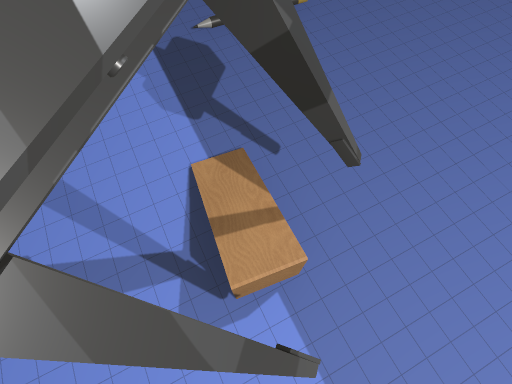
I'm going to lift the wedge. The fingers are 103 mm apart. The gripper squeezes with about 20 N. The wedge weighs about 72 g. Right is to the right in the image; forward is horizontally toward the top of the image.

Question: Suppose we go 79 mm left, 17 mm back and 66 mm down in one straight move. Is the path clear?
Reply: No.
